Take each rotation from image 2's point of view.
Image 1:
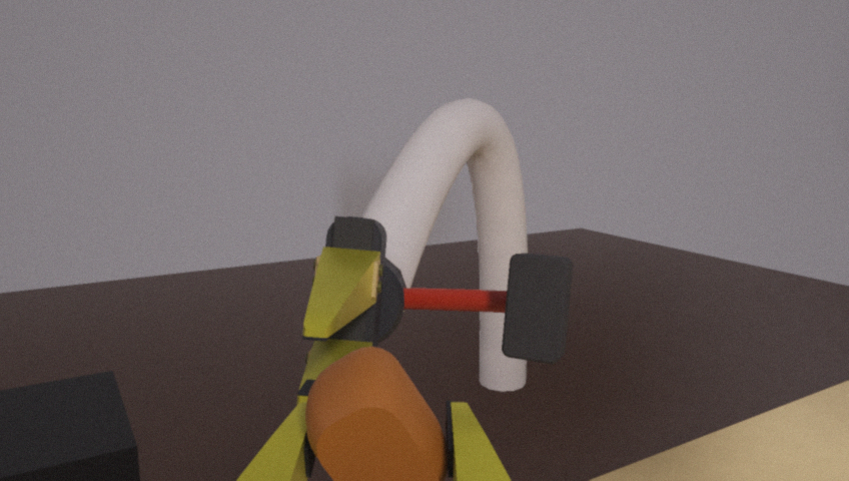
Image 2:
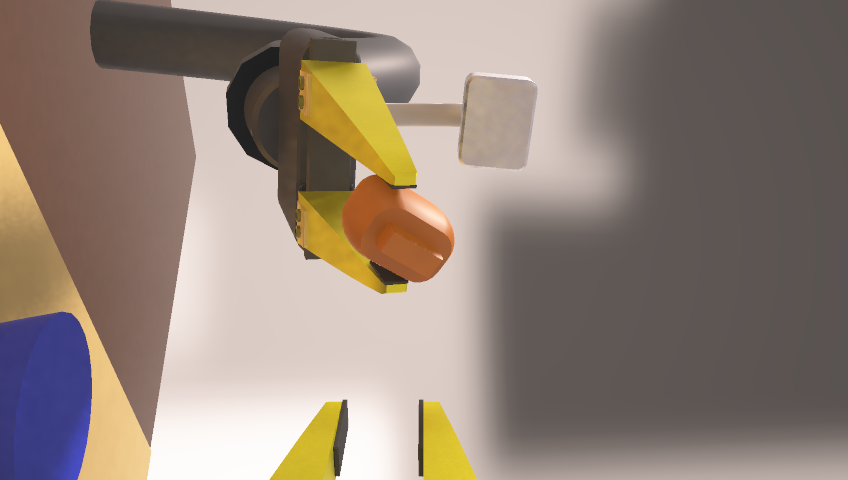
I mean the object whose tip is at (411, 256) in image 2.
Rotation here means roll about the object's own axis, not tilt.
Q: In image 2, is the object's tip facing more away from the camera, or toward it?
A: Toward
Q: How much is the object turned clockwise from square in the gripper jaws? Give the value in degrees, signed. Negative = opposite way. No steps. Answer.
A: 31
